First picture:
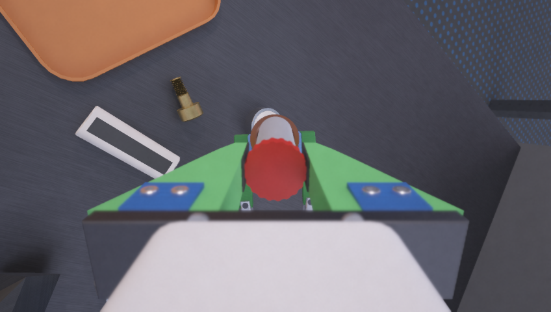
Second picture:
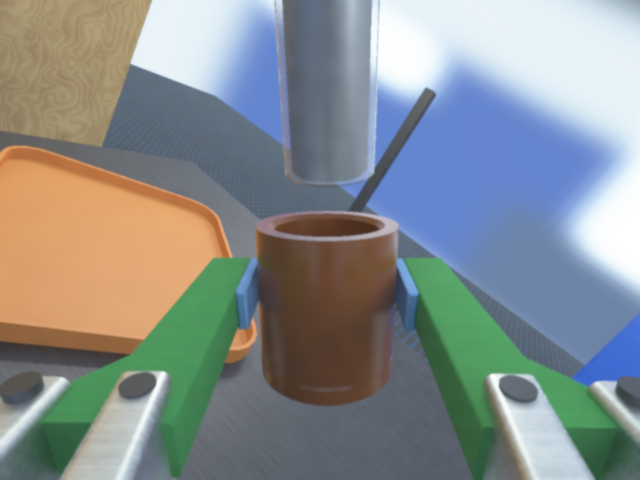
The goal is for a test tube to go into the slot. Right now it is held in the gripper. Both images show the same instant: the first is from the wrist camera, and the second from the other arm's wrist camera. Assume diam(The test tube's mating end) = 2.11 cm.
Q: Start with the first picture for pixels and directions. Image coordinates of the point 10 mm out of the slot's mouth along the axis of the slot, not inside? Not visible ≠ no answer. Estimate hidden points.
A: [274, 139]
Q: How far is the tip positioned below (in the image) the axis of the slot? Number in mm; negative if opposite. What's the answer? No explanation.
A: -4.6
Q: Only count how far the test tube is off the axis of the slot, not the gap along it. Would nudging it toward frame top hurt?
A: Yes
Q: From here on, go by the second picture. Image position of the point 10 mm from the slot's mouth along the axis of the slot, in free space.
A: [326, 180]
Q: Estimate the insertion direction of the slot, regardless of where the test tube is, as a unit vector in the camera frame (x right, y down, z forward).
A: [0.00, 0.96, 0.27]
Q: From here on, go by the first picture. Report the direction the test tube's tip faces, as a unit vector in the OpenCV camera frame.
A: [0.00, -0.30, 0.95]
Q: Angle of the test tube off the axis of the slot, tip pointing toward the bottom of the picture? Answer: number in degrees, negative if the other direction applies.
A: -11
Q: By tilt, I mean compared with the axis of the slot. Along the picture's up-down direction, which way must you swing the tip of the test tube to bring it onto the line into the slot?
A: Downward
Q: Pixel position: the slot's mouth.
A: [274, 139]
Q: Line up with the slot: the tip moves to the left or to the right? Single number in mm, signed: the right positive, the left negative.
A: -0.4
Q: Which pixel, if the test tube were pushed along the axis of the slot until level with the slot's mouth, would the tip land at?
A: [275, 132]
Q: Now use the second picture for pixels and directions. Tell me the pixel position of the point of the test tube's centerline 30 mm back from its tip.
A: [327, 32]
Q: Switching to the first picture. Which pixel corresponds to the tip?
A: [275, 132]
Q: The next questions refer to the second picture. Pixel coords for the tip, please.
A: [329, 175]
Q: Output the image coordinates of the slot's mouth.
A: [326, 223]
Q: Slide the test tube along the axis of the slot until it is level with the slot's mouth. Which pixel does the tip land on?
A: [329, 219]
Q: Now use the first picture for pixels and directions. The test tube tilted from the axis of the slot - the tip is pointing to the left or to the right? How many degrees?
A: 0°
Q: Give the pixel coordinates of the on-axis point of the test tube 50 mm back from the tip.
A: [275, 156]
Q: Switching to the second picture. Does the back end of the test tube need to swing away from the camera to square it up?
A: Yes
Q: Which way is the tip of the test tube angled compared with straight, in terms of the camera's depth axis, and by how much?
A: Away from the camera, 11°
